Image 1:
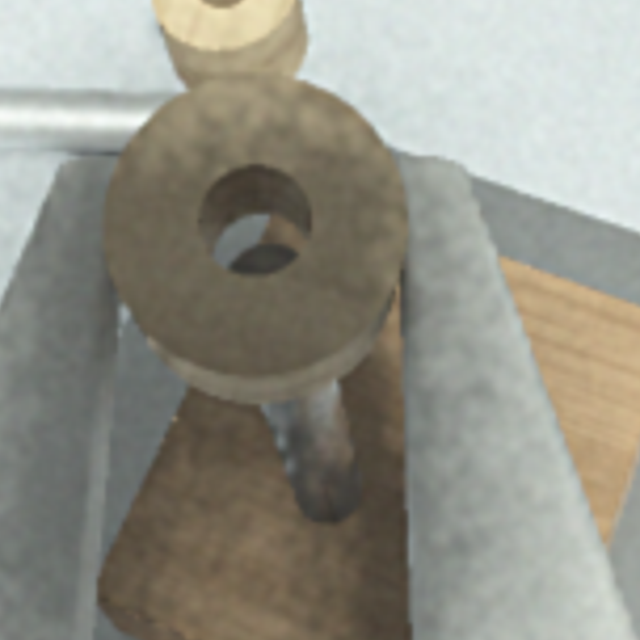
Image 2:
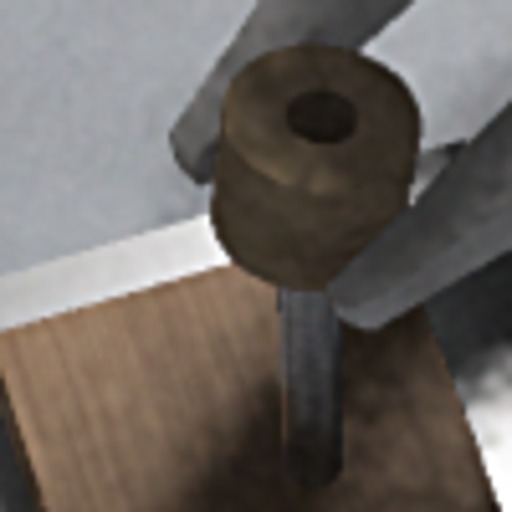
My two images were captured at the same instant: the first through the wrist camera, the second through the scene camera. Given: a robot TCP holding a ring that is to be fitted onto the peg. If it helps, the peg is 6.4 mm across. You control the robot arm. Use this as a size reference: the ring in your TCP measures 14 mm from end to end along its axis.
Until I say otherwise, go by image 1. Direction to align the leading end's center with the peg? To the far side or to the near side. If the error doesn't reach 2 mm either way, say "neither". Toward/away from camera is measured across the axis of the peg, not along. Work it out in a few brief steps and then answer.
Image 1: leading end at (262, 264), peg at (267, 284)
Image 2: leading end at (307, 219), peg at (308, 236)
Let g be the gap along the axis, d the offset away from image 1's camera, and s the offset to the right in image 1
s ≈ 0.0 mm
In image 1 it looks 1.4 mm out along the axis: 0.41 g + 0.91 d = 1.4
In image 2 it looks 1.6 mm out along the axis: 0.48 g - 0.74 d + 0.47 s = 1.6
Solving: g = 3.4 mm, d = 0.0 mm
So: neither
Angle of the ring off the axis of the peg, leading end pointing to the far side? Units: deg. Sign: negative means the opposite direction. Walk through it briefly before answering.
If it were straight, the ring would be seen about 25° from end-on
It's seen about 11° from end-on
Its top leans 25 - 11 = 14° to the near side, so its leading end points to the far side
So: 14
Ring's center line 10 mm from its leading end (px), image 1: (257, 234)
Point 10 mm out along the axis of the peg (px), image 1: (250, 224)
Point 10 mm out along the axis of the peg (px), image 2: (307, 185)
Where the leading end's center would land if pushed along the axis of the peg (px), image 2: (307, 236)
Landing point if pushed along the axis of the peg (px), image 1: (267, 283)
